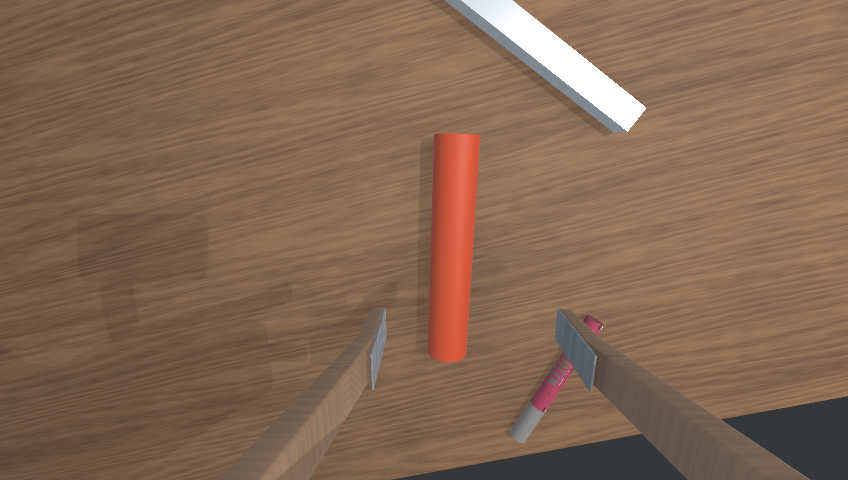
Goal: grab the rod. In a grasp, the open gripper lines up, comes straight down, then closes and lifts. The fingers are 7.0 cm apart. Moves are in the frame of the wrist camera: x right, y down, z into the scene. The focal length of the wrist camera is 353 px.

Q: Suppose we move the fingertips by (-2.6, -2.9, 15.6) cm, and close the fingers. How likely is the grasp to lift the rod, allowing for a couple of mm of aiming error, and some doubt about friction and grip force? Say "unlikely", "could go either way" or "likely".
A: unlikely
